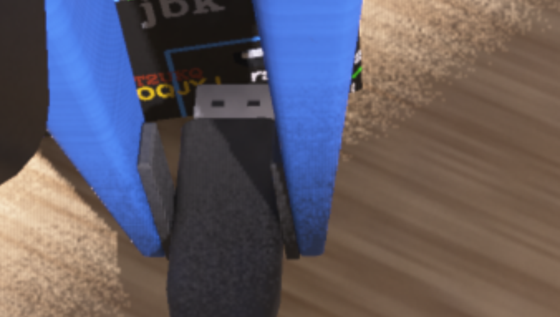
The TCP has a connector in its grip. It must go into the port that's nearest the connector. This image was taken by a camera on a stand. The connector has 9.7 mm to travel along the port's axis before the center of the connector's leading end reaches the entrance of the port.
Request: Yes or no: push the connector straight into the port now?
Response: No. Tilt the connector's rear end 9° right and 3° farther from the camera, pivoting on its leading end. Move the connector 0.70 cm right and 0.42 cm farther from the camera. Then guide it straight in.

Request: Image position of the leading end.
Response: (238, 91)

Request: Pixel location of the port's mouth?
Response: (273, 55)

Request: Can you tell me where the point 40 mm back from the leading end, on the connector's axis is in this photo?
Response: (223, 293)

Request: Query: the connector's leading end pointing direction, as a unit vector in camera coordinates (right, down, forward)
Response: [0.03, -0.88, 0.48]

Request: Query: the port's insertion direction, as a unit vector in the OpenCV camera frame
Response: [-0.14, -0.89, 0.44]

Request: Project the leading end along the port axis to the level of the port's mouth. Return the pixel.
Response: (233, 46)

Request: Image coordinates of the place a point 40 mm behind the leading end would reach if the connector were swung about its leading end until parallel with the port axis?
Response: (265, 296)
